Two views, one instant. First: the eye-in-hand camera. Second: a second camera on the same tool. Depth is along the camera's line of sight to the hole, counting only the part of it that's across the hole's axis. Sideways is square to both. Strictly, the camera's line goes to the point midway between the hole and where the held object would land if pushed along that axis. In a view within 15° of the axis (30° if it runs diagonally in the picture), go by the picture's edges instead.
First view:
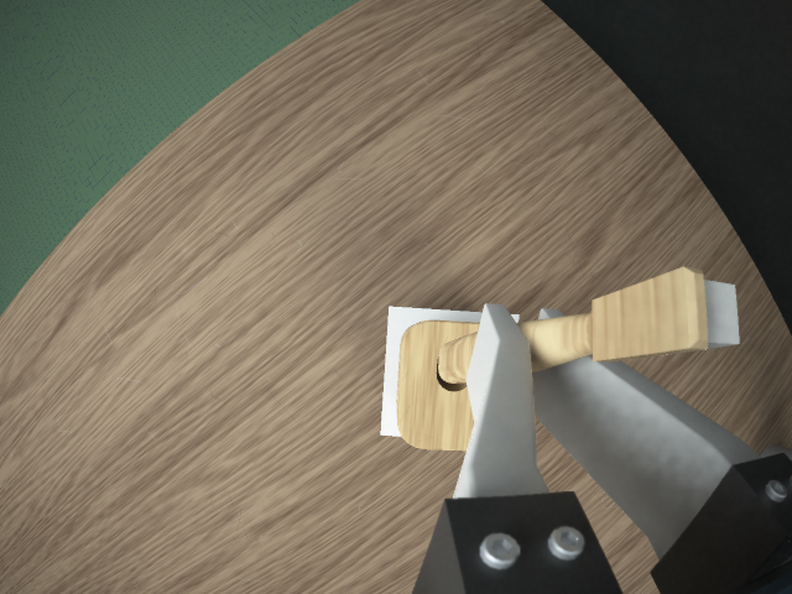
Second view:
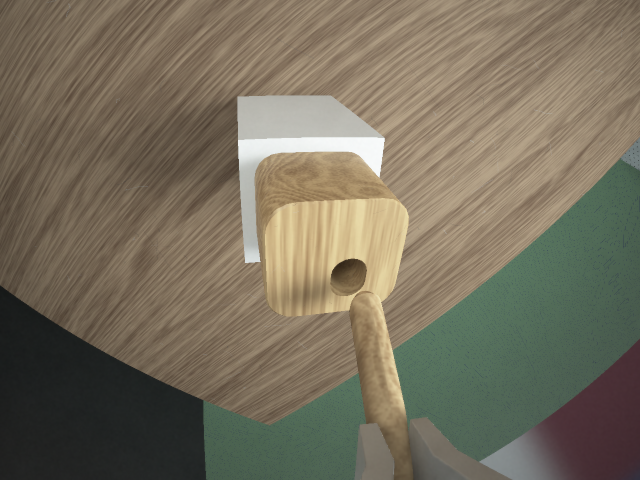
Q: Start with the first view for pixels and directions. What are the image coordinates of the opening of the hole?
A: [455, 368]
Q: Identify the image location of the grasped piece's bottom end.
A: [450, 362]
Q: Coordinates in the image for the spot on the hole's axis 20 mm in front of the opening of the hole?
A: [462, 372]
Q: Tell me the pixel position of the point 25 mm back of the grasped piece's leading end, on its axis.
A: [469, 359]
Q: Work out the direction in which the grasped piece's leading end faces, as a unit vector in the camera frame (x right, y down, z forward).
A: [-0.15, 0.19, 0.97]
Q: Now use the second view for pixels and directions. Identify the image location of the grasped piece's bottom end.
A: [363, 298]
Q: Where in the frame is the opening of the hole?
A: [348, 278]
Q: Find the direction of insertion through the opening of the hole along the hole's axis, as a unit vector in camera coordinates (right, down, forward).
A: [-0.21, -0.55, 0.81]
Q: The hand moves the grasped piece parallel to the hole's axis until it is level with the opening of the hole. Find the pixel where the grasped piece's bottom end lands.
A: [355, 282]
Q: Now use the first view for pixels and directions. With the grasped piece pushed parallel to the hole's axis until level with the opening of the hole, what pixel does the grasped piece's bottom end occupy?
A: [447, 361]
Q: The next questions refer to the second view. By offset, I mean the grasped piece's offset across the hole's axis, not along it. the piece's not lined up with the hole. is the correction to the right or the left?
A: to the left
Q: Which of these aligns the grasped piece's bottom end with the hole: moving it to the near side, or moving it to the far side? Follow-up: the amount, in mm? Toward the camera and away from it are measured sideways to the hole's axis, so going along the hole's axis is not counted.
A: 4 mm to the near side
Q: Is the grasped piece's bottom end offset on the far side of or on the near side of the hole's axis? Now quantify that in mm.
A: 4 mm to the far side
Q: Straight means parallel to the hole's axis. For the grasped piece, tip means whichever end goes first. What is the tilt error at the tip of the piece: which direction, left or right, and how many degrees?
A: Right, 10°
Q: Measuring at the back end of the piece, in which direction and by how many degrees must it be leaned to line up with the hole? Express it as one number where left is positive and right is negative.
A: -10°
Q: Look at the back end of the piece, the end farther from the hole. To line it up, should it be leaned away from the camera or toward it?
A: Toward it
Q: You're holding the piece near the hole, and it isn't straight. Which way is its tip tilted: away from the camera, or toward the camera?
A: toward
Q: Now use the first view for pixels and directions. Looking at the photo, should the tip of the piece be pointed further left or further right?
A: It should be pointed further right.
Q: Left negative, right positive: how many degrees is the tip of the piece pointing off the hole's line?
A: -8°
